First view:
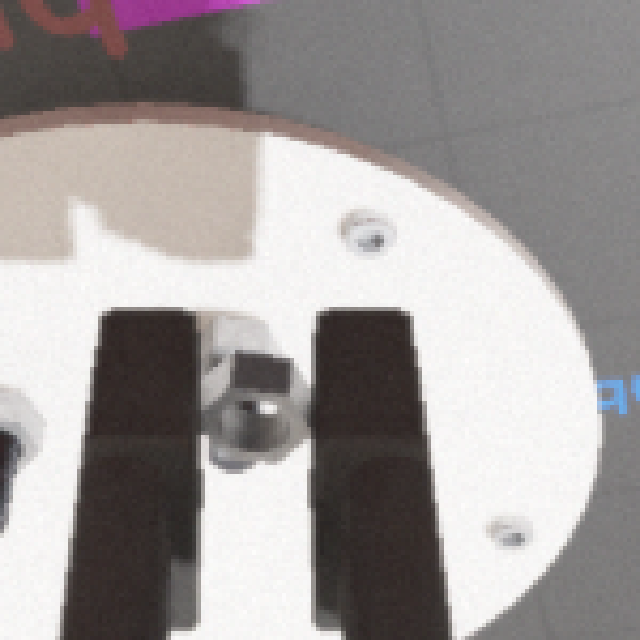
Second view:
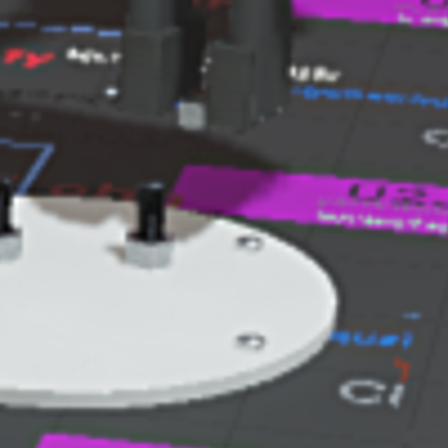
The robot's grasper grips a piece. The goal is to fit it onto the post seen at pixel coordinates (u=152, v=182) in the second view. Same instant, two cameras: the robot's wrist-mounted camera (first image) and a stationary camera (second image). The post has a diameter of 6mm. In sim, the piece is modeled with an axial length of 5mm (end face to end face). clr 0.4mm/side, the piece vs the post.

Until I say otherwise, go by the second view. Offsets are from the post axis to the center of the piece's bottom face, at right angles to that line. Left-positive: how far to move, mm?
9.6 mm

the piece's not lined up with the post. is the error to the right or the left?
to the right

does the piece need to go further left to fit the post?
yes

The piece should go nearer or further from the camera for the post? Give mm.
Nearer, 16.4 mm.
